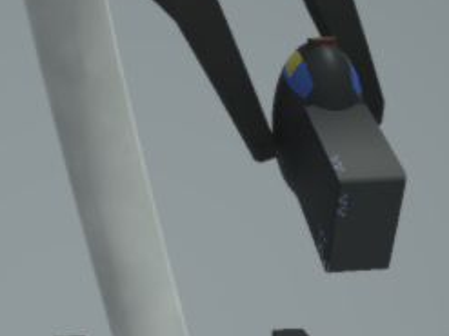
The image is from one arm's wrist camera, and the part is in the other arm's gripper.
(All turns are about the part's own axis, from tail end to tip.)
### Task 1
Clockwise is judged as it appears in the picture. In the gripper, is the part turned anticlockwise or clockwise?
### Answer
clockwise
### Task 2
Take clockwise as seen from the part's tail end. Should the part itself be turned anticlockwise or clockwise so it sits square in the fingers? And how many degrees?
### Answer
clockwise, 16 degrees
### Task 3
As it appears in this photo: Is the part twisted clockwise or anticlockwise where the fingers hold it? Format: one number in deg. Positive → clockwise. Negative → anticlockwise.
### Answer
+16
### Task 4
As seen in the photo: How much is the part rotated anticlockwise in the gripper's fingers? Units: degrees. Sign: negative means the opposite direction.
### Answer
-16
